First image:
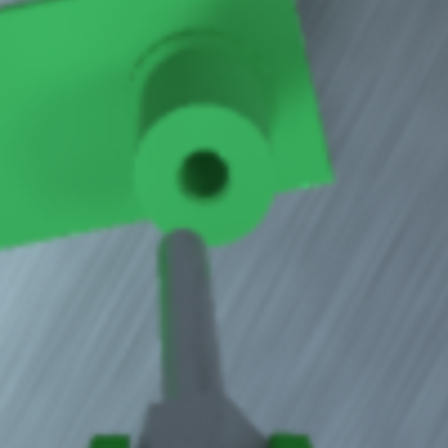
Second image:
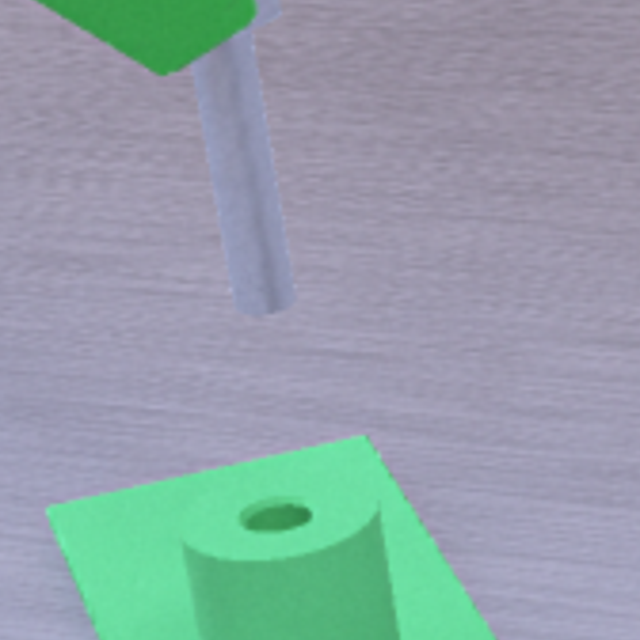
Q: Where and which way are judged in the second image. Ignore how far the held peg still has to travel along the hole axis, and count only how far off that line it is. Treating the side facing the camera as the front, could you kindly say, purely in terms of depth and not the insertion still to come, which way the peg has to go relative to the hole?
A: Toward the front
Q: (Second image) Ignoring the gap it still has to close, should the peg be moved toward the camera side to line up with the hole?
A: Yes
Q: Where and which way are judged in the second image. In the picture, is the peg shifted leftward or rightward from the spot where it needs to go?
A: It's shifted rightward.
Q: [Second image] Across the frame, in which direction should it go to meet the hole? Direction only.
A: left
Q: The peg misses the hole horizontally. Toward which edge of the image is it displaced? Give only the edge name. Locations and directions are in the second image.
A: right
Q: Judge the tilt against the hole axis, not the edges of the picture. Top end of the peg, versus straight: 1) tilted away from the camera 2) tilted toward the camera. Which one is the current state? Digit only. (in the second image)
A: 2
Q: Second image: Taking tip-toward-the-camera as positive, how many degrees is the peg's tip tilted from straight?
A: -2 degrees
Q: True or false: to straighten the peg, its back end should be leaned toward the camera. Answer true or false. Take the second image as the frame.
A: false
